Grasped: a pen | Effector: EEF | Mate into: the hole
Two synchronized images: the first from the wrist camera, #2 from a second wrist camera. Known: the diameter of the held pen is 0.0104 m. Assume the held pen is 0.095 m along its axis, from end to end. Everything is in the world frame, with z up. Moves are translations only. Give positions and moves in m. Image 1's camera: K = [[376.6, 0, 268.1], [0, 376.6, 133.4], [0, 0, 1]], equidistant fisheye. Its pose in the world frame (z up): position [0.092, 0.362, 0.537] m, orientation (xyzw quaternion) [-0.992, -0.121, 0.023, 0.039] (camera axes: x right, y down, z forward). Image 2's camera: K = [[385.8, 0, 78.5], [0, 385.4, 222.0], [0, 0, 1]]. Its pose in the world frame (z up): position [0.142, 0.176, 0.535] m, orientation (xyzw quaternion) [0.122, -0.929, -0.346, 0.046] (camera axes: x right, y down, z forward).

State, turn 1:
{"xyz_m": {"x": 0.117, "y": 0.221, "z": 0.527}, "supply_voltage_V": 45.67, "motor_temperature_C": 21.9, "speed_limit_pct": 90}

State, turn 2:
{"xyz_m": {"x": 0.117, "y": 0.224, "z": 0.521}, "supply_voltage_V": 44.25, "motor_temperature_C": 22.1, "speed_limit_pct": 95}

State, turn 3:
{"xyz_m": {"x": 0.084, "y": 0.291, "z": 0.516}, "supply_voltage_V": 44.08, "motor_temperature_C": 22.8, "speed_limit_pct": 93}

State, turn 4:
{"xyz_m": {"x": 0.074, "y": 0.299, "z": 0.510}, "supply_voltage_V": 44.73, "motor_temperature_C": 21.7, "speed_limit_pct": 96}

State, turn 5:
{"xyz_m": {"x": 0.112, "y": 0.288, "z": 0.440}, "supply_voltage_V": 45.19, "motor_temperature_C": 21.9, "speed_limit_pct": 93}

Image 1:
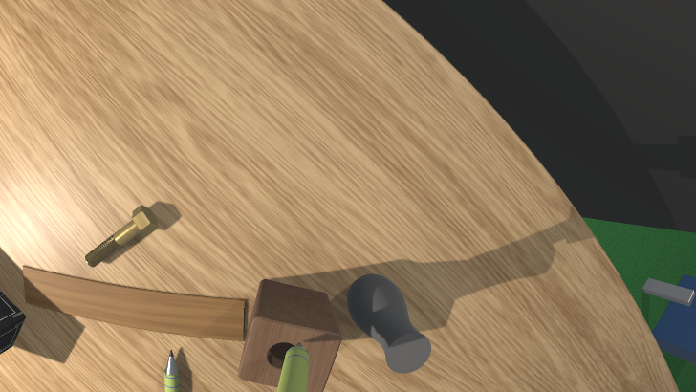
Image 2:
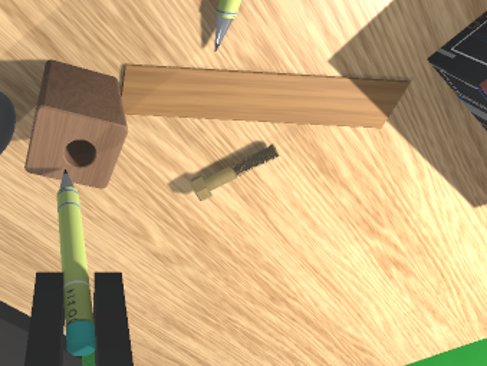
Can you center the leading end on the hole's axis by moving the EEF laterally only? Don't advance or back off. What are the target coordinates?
{"x": 0.107, "y": 0.278, "z": 0.440}
